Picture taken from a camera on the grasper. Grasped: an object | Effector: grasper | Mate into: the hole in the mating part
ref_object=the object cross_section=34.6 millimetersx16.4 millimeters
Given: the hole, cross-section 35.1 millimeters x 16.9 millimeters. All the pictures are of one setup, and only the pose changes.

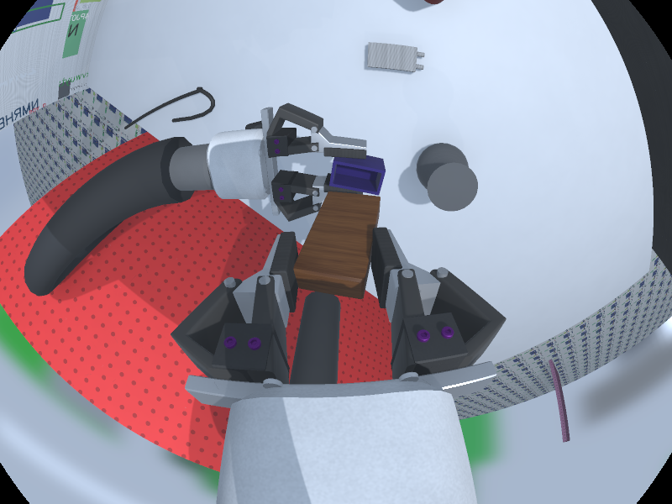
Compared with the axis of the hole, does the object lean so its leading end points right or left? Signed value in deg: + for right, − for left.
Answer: 7.7
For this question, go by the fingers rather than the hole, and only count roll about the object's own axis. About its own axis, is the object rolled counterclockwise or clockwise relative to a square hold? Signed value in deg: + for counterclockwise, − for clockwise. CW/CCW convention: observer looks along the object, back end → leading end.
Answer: 1.7
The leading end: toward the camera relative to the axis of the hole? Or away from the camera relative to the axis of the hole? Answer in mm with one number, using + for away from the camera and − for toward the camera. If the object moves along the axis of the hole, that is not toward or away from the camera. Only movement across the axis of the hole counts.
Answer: 4.9
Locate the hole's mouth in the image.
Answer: [356, 178]
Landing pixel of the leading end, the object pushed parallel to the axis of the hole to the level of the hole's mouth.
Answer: [355, 184]

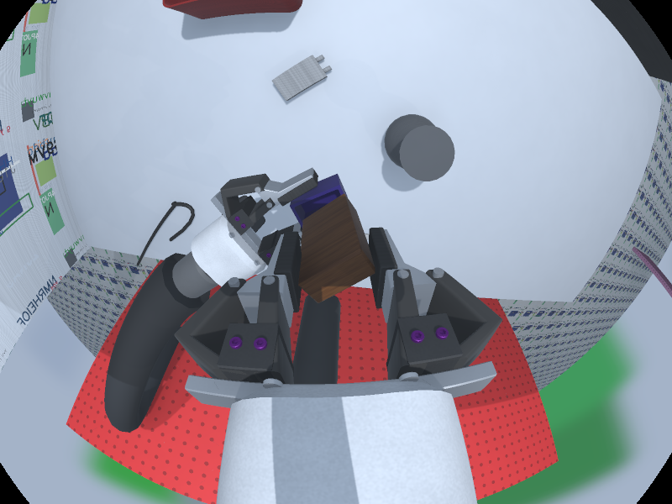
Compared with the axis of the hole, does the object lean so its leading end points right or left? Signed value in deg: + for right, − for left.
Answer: -1.6
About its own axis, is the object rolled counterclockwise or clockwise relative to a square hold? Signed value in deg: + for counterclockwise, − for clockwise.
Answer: 31.4
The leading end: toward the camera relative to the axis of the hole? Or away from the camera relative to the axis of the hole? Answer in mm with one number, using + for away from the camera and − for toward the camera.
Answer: 0.4
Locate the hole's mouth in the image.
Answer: [320, 207]
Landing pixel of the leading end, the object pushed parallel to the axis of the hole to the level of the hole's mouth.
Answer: [329, 208]

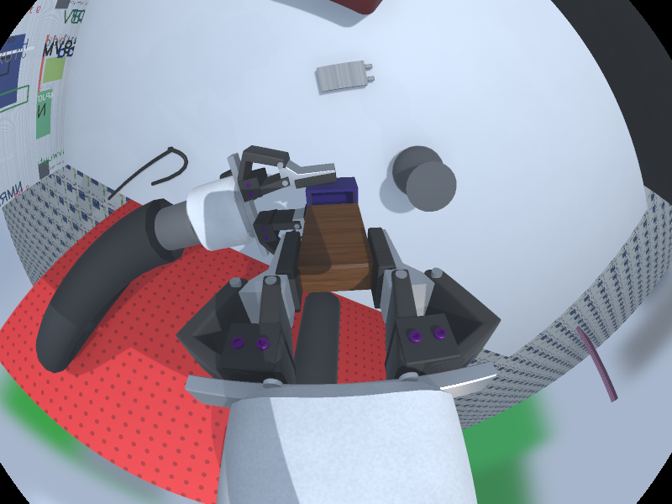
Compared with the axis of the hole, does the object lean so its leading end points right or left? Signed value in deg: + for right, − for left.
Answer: 0.0
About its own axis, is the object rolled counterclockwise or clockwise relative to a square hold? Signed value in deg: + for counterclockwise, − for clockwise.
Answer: 0.0
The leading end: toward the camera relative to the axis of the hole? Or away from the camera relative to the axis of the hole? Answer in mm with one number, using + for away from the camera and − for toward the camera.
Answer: 0.0
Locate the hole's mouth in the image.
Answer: [332, 202]
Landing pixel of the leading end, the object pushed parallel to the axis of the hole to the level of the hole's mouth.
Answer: [332, 202]

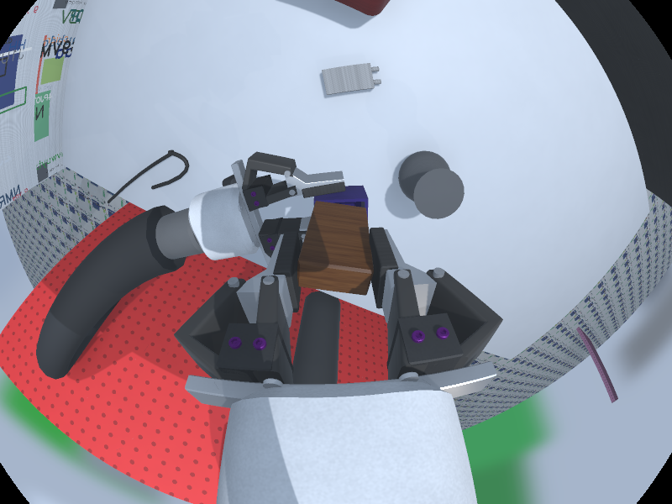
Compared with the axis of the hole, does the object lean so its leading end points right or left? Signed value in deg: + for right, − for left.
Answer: 4.6
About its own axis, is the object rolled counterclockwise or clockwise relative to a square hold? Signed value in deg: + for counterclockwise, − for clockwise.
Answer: -9.8
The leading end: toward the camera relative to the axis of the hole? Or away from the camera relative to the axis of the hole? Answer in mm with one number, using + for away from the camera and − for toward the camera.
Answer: -4.8
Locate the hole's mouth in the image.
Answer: [341, 212]
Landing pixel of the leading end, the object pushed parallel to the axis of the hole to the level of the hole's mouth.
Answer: [338, 207]

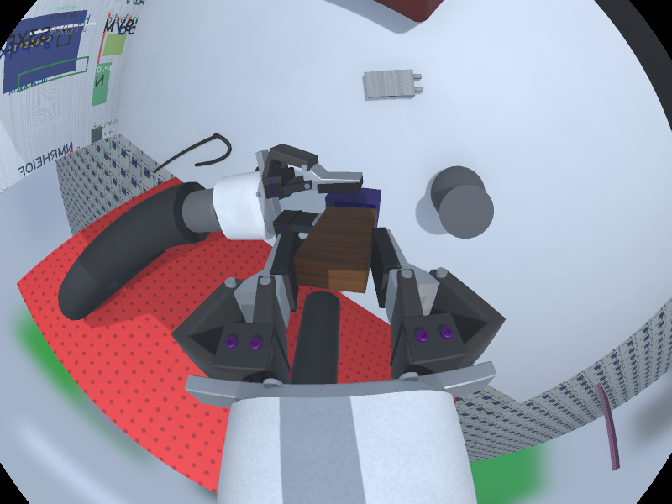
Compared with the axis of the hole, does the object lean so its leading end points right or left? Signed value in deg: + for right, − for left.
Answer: 0.5
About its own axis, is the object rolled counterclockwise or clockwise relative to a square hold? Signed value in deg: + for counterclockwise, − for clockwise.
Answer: -0.6
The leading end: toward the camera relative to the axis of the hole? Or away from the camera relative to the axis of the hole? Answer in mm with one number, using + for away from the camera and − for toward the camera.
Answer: -2.1
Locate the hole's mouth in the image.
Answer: [351, 212]
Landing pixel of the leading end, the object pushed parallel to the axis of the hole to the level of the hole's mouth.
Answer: [354, 211]

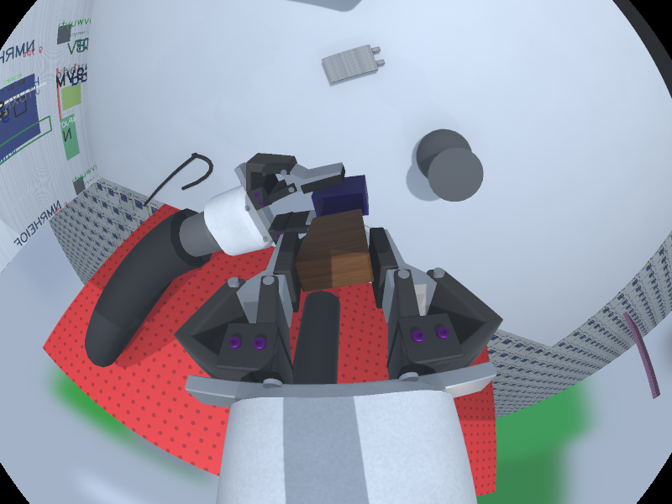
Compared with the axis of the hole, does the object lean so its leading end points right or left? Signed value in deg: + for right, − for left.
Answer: -1.3
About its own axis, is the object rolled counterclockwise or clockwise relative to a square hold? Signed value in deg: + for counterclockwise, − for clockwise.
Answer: 10.0
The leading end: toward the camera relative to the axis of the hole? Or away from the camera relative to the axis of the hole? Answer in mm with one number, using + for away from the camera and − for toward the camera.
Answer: 5.9
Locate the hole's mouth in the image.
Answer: [340, 205]
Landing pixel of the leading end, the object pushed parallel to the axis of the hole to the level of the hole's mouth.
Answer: [340, 212]

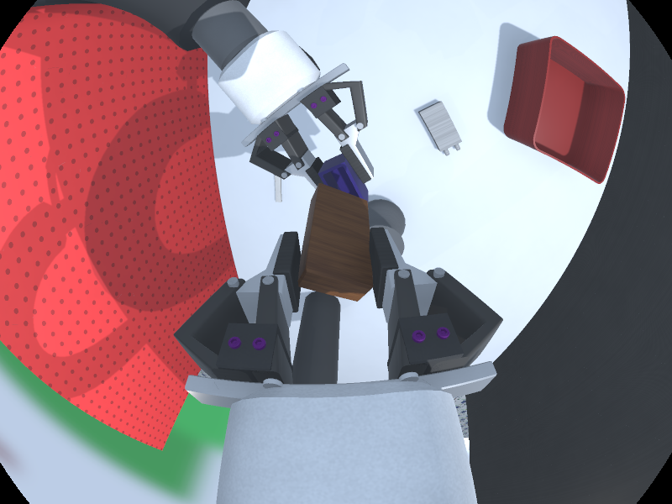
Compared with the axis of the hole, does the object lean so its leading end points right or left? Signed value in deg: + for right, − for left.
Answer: -6.9
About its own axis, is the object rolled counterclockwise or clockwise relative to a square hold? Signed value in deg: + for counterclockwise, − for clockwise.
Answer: -24.9
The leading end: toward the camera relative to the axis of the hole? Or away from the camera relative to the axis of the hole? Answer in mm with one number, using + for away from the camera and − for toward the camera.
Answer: -2.0
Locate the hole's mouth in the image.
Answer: [343, 190]
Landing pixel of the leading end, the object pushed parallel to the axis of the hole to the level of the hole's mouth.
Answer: [342, 187]
